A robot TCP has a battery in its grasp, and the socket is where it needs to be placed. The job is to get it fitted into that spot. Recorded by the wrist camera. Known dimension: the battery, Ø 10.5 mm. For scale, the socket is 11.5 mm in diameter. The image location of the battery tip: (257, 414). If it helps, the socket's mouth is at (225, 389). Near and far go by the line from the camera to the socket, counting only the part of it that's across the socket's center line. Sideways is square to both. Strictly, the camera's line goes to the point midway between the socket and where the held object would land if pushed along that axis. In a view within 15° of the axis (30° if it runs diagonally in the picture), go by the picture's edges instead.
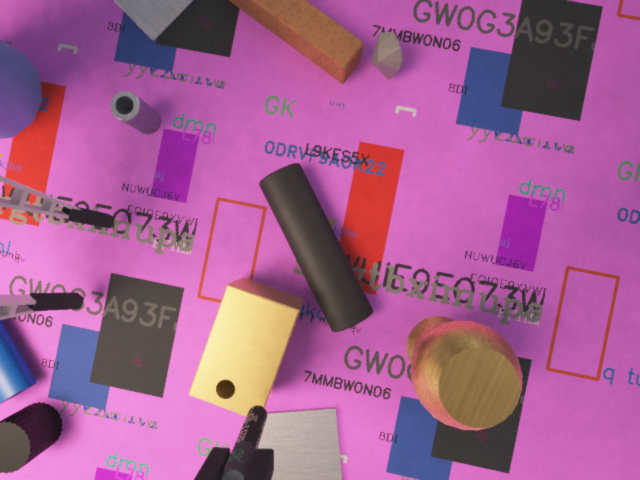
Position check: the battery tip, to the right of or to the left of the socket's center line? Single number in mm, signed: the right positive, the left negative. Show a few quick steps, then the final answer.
Leading end at (257, 414), socket at (225, 389)
Gap along the axis ≈ 10.4 mm
Pushed straight in, it lands at (262, 403)
Its miss has a component of 39.2 px to the right
Scale that way ≈ 1.73 px/mm
Offset = 39.2 / 1.73 = 22.7 mm
Answer: +22.7

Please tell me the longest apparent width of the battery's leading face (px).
19

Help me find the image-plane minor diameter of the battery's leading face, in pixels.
18

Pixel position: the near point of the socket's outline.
(230, 380)

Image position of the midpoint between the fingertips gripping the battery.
(243, 458)

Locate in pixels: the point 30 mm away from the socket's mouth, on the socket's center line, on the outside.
(203, 421)

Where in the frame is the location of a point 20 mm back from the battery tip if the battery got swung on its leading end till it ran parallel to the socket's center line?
(247, 439)

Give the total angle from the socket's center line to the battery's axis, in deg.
1
